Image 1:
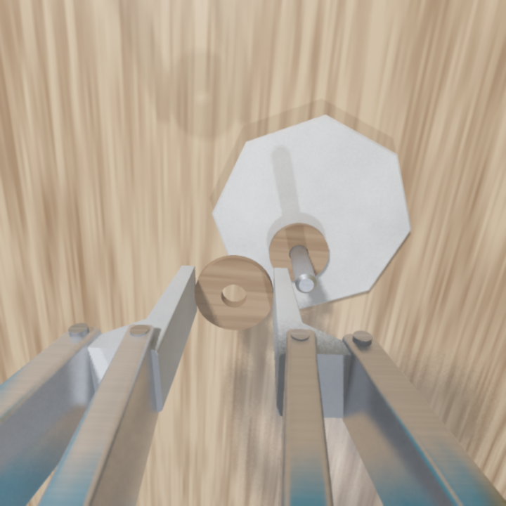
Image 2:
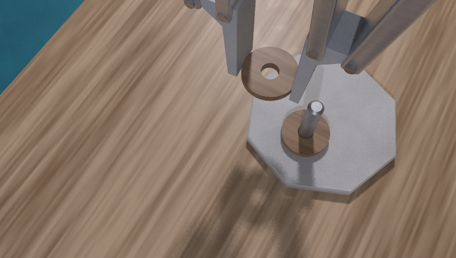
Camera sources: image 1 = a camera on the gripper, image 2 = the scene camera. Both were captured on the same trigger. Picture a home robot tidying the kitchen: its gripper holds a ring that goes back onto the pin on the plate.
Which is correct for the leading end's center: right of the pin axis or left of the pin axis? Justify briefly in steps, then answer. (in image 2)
Leading end at x=269, y=75, pin at x=316, y=106
Gap along the axis ≈ 8.5 mm
Pushed straight on, it lands at x=268, y=83
Its miss has a component of 52.7 px left
Scale that way ≈ 1.91 px/mm
Offset = 52.7 / 1.91 = 27.6 mm
So: left
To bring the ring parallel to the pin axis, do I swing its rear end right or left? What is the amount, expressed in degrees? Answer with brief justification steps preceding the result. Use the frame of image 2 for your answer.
Leading end at x=269, y=75
10 mm back along its center line: x=271, y=65
If it were straight, that would be at x=271, y=65
The difference has a component of 0.0 px left
At about 2.03 px/mm, that's 0.0 / 2.03 = 0.0 mm
Its rear end leans asin(0.0 / 10) = 0° that way
So: 0°
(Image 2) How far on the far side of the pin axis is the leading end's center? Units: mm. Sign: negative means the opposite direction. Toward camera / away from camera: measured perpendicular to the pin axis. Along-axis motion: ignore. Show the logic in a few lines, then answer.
Image 2: leading end at x=269, y=75, pin at x=316, y=106
Image 1: leading end at x=234, y=290, pin at x=306, y=285
Let g be the gap along the axis, d the offset away from image 2's camera, and s the offset to the right in image 2
s ≈ -27.6 mm
In image 2 it looks 5.6 mm out along the axis: 0.46 g + 0.88 d + 0.12 s = 5.6
In image 1 it looks -4.1 mm out along the axis: 0.45 g - 0.89 d + 0.1 s = -4.1
Solving: g = 8.4 mm, d = 5.7 mm
So: 5.7
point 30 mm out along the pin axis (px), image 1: x=316, y=325
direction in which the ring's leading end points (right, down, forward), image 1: [0.03, -0.36, 0.93]
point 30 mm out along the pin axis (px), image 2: x=328, y=78
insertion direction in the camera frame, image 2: [0.02, 0.38, 0.93]
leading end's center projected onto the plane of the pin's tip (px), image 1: x=236, y=281
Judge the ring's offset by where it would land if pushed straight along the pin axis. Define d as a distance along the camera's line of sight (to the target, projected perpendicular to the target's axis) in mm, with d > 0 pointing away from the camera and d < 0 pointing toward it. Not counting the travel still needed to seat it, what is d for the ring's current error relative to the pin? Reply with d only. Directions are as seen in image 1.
-3.0
